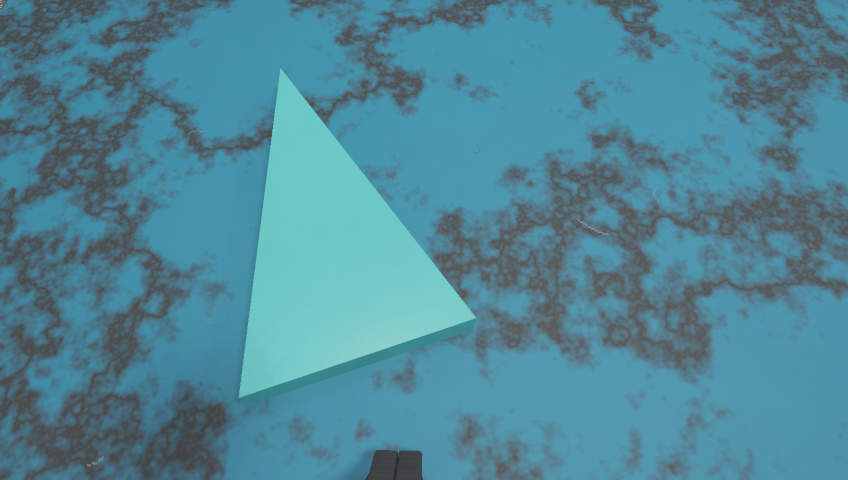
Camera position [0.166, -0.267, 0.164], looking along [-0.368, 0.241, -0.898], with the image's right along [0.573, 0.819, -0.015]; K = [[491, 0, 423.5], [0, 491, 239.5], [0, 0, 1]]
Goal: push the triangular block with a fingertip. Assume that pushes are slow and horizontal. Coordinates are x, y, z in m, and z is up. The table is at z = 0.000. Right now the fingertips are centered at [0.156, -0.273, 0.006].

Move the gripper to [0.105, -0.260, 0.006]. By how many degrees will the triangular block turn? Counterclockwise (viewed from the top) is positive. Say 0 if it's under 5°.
0

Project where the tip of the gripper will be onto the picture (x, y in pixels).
[347, 303]

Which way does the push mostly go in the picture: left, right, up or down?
up

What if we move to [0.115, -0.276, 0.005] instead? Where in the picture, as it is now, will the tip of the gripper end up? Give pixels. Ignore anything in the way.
[320, 354]
